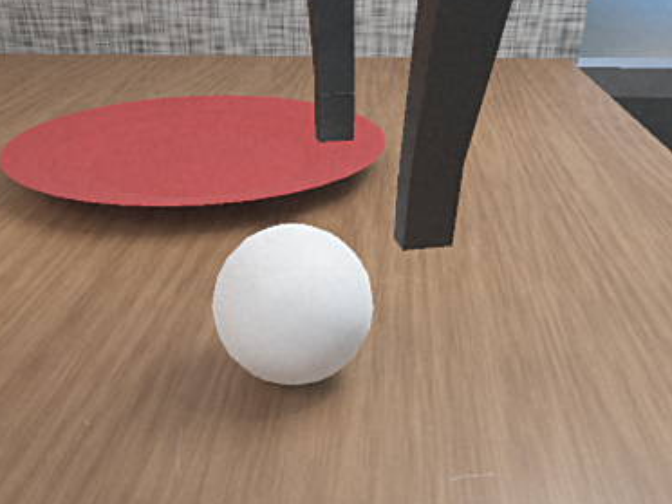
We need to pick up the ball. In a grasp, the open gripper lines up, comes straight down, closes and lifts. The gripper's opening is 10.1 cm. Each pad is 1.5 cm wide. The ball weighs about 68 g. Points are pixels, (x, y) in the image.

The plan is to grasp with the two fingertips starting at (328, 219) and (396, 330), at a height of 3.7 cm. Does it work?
No.
